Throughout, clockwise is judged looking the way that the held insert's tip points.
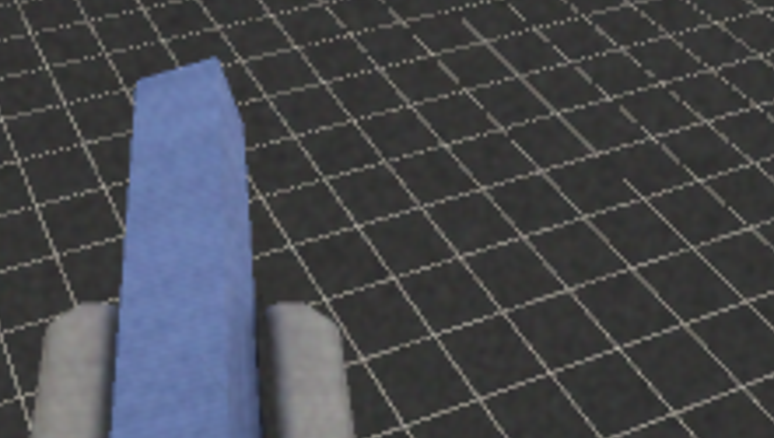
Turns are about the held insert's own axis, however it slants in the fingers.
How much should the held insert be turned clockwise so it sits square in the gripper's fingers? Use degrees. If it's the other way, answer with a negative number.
19

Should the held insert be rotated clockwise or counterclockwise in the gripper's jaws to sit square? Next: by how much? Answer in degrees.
Clockwise, 19°
